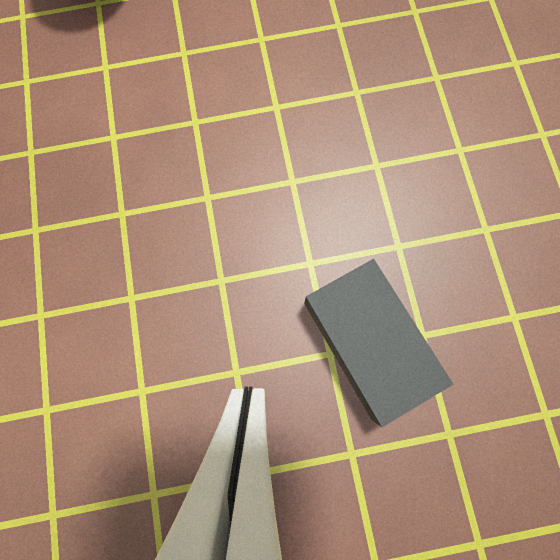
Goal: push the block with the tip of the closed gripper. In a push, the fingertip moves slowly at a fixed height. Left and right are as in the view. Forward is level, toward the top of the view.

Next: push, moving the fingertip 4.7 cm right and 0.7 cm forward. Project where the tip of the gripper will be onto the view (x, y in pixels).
(432, 381)

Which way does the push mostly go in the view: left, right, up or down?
right

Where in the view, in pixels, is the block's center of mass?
(372, 340)

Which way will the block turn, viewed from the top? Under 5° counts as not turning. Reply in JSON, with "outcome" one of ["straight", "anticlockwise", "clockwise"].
{"outcome": "anticlockwise"}
